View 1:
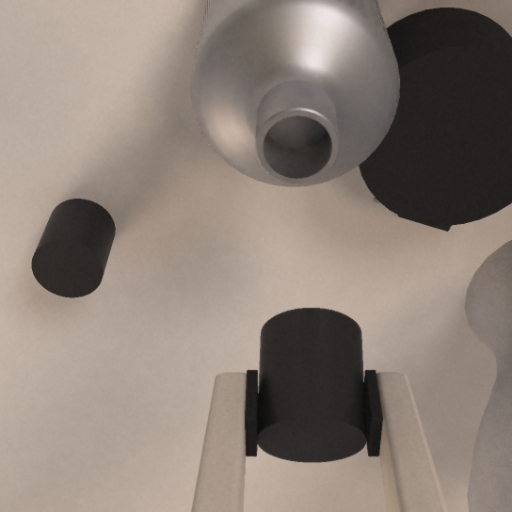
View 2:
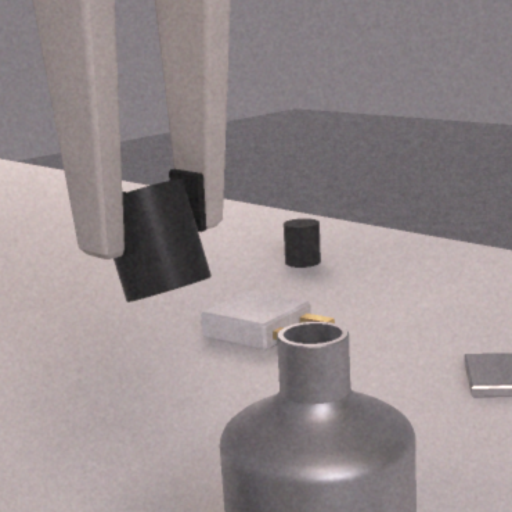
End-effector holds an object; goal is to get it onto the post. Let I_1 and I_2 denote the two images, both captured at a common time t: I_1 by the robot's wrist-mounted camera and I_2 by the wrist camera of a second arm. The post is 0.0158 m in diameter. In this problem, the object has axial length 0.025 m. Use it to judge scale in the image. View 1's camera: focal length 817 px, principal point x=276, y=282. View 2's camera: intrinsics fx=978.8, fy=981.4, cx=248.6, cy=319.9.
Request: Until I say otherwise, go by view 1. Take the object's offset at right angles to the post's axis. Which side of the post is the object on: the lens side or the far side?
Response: the far side

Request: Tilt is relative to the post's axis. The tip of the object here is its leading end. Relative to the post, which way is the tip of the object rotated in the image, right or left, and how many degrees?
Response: Right, 2 degrees

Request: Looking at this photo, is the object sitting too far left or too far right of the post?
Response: It's sitting too far right.

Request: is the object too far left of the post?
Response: no

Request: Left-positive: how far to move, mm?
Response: 0.8 mm

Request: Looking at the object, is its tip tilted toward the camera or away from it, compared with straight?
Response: toward

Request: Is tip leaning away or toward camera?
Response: toward
